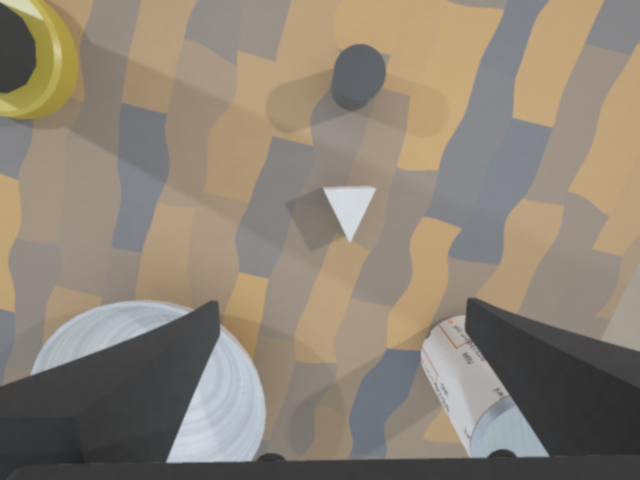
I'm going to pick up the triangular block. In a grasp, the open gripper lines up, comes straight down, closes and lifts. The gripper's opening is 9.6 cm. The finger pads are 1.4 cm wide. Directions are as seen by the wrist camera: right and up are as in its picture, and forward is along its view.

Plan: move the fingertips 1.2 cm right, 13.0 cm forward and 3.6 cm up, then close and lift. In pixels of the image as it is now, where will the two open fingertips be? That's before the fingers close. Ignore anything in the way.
(284, 231) and (409, 230)

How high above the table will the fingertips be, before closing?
2.4 cm

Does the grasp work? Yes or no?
Yes
